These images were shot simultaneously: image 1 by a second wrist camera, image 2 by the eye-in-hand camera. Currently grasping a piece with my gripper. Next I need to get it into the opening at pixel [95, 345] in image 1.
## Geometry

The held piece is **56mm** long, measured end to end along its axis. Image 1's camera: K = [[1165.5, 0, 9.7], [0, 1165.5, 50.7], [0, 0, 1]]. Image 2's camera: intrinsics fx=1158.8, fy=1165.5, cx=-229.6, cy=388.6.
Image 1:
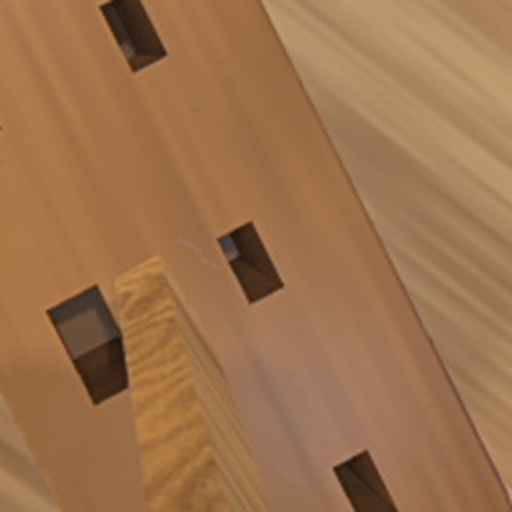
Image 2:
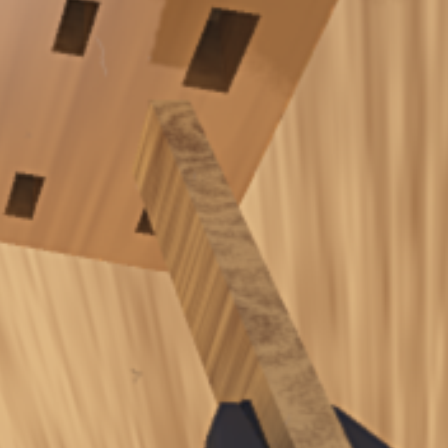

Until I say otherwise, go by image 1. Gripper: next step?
Swing the piece's rear end 6.0° to the right and 7.9° toward the top of the picture, pivoting on its tip. Roll it 5.0° clockwise, as seen from its rear end. Move the piece 0.0041 m to the left and 0.0064 m toward the bottom of the picture. Then push it straight in.
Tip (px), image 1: (164, 311)
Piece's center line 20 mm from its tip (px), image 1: (190, 415)
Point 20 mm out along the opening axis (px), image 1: (129, 408)
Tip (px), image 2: (159, 136)
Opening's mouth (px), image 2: (220, 51)
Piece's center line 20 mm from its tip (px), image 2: (203, 241)
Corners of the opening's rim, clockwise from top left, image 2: (212, 6), (261, 15), (227, 93), (181, 85)
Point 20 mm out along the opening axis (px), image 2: (234, 149)
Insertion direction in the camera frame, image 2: [0.18, -0.72, 0.67]
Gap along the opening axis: 0.0140 m
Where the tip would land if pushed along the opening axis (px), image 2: (155, 70)
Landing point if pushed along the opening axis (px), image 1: (136, 279)
